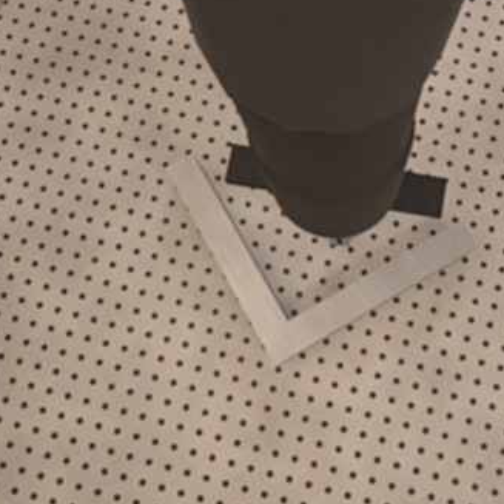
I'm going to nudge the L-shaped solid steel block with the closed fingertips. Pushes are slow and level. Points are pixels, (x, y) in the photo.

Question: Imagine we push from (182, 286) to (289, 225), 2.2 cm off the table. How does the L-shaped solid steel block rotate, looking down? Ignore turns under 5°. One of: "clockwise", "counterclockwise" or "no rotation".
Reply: clockwise
